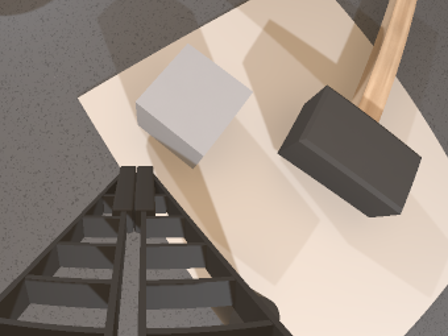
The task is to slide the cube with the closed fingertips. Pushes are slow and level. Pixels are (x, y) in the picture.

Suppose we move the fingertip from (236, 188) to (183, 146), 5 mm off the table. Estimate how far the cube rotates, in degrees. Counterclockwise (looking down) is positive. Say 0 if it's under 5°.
-24
